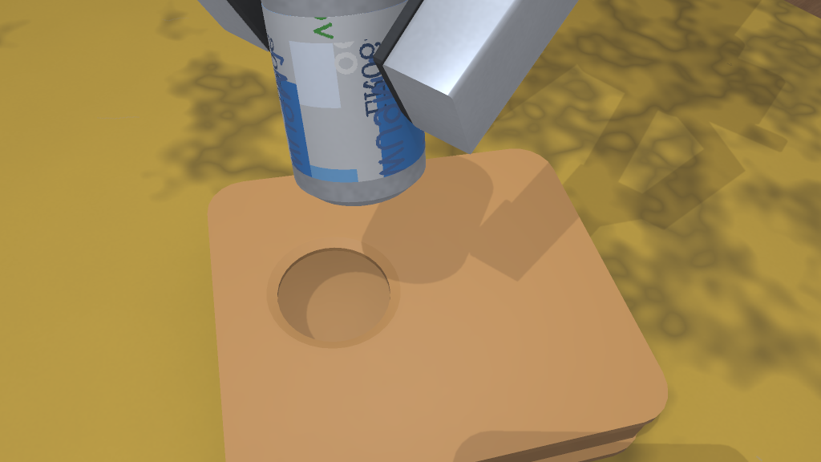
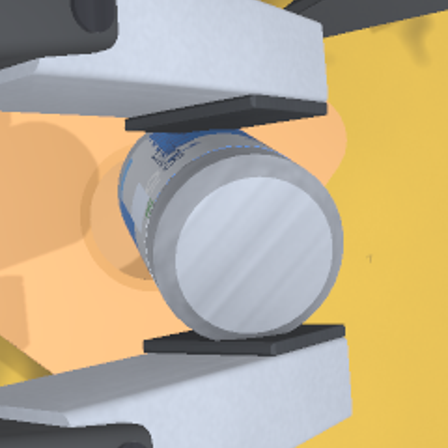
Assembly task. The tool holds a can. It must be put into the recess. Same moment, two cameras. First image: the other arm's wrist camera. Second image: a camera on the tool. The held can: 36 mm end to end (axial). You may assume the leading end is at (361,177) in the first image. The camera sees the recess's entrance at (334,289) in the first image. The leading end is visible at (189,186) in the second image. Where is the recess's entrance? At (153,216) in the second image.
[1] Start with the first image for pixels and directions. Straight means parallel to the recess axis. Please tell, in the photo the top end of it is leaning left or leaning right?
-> left

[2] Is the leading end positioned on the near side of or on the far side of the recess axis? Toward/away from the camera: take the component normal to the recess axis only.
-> far side

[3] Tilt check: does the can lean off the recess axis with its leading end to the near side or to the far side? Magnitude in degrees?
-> near side, 16.3°

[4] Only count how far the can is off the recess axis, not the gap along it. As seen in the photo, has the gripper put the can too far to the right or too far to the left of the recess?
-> It has put it too far to the right.
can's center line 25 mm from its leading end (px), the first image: (343,21)
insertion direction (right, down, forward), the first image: [-0.08, 0.63, 0.77]
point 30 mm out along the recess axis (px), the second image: (214,207)
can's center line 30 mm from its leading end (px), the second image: (241,242)
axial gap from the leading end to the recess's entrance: 30.6 mm
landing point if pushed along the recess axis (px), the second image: (131,199)
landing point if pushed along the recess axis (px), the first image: (358,284)
